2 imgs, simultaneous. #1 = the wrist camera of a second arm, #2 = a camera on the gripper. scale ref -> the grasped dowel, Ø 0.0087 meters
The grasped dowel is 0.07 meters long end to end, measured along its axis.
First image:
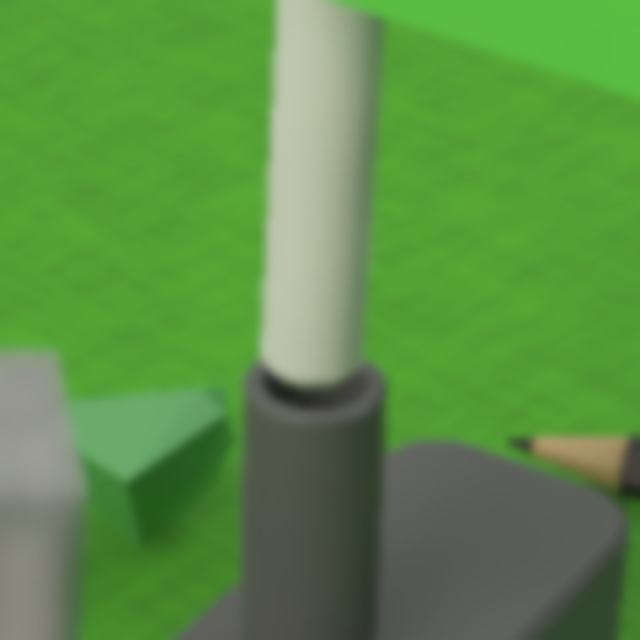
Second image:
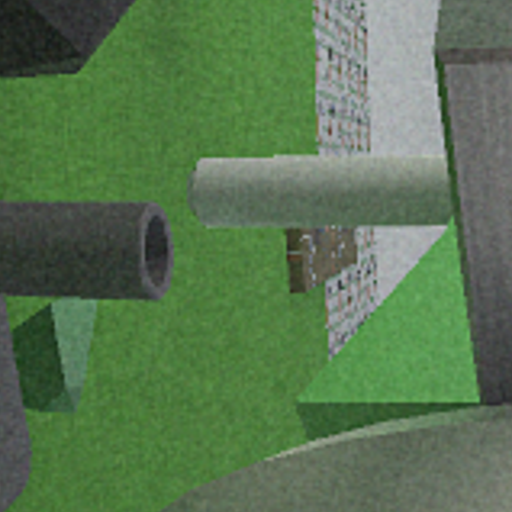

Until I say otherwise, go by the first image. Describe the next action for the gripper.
Move the grasped dowel 0.0106 m away from the camera. Then slide it straight in.
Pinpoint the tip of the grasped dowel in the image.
x=311, y=369
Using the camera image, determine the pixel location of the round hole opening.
x=314, y=380
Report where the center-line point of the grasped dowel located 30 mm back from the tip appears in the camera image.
x=329, y=58
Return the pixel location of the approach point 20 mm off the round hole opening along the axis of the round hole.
x=320, y=189
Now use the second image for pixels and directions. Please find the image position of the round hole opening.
x=158, y=251
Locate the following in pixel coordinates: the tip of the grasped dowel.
x=194, y=191
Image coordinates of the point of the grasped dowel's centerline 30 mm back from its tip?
x=426, y=190
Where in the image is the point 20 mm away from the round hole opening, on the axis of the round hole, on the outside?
x=300, y=251
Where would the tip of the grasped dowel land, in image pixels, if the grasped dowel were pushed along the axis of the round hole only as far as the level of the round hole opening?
x=137, y=191
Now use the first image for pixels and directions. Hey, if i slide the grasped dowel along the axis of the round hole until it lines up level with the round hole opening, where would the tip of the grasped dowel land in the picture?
x=309, y=444
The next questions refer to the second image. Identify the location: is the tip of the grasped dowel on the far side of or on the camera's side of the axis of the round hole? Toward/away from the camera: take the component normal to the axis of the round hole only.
Camera's side
